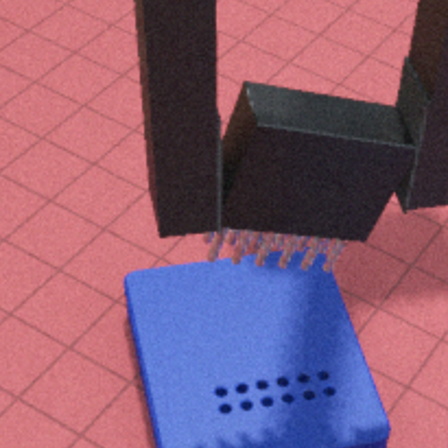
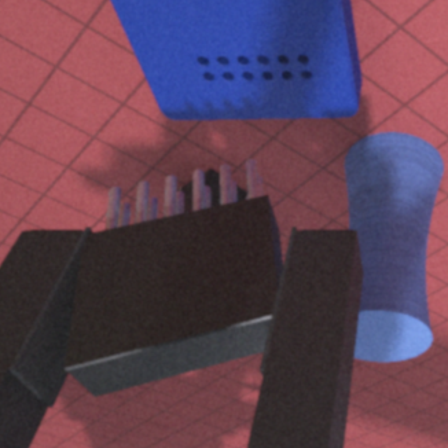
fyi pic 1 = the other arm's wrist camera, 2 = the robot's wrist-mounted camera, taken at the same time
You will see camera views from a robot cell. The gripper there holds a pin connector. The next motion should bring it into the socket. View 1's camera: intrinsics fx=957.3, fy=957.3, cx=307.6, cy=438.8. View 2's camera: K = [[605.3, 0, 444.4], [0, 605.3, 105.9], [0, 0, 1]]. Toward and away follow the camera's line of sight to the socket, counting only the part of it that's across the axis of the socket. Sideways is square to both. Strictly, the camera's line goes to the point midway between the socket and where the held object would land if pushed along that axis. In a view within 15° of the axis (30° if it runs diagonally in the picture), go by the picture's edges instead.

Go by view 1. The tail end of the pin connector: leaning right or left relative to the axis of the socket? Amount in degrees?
Right, 16 degrees

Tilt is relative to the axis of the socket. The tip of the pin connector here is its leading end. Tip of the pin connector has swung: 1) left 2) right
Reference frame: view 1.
1

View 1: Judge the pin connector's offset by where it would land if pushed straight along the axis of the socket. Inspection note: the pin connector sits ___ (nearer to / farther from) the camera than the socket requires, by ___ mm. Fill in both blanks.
Farther from, 3.1 mm

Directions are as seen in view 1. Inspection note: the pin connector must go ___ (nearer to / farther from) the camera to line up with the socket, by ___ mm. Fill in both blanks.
Nearer to, 3.1 mm
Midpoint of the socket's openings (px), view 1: (275, 391)
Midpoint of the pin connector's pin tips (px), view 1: (268, 254)
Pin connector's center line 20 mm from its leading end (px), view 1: (302, 181)
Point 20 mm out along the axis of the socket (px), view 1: (279, 337)
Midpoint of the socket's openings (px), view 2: (255, 68)
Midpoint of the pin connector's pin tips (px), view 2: (188, 184)
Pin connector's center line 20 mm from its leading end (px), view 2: (187, 270)
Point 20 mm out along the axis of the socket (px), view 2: (234, 122)
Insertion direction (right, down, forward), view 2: [0.00, -0.67, 0.74]
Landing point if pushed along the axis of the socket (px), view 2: (241, 56)
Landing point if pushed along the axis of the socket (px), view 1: (260, 380)

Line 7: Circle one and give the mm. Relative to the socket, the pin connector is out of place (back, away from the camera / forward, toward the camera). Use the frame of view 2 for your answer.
Forward, toward the camera, 2.2 mm

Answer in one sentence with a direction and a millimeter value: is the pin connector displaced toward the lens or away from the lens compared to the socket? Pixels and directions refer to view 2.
It is displaced 2.2 mm toward the lens.
